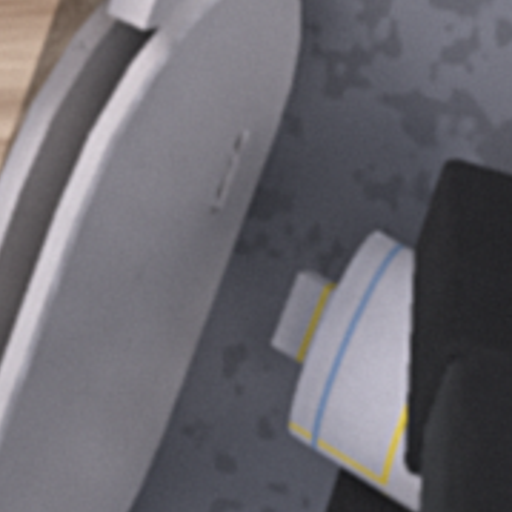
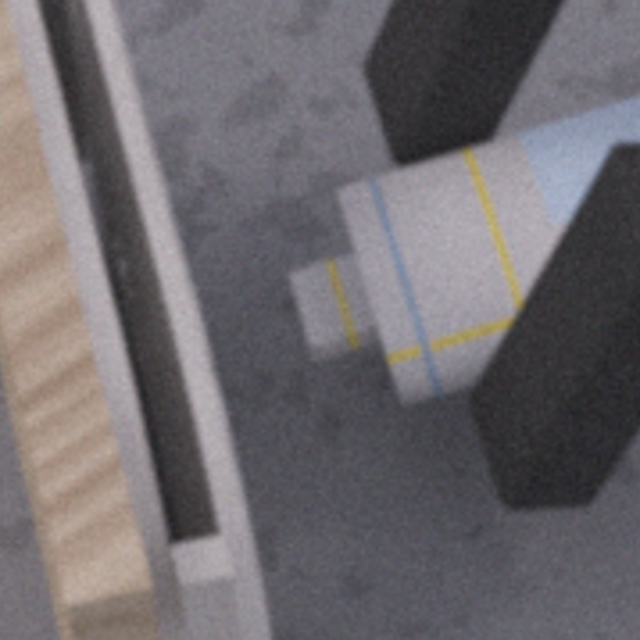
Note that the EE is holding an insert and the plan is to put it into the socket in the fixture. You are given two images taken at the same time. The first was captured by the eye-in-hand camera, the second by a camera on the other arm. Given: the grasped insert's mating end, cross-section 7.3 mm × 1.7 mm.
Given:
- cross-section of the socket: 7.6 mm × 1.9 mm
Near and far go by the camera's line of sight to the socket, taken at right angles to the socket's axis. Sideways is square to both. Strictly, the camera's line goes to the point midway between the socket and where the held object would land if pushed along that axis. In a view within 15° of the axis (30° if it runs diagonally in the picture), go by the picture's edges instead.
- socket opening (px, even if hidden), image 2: (145, 254)
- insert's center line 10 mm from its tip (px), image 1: (380, 359)
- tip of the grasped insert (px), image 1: (289, 306)
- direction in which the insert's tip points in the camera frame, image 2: [-0.96, 0.29, 0.01]
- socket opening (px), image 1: (229, 173)
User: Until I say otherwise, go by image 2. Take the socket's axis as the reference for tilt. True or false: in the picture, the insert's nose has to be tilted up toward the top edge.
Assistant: True
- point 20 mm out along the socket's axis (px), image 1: (422, 264)
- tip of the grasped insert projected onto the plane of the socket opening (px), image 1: (196, 260)
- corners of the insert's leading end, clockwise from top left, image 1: (299, 271), (307, 268), (279, 340), (270, 344)
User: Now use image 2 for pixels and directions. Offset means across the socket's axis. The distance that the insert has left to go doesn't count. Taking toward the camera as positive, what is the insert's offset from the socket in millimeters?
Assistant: 6 mm
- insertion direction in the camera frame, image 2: [-0.97, 0.21, -0.12]
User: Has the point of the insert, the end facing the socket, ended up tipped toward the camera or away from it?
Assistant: Away from it
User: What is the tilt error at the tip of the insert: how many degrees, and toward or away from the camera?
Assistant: 7.0° away from the camera
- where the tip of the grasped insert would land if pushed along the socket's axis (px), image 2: (169, 343)
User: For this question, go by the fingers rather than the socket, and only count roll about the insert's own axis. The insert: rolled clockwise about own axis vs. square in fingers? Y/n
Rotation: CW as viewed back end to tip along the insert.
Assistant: yes
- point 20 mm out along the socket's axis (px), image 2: (406, 202)
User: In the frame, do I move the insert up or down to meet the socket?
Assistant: up
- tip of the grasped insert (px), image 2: (301, 316)
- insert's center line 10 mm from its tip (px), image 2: (432, 276)
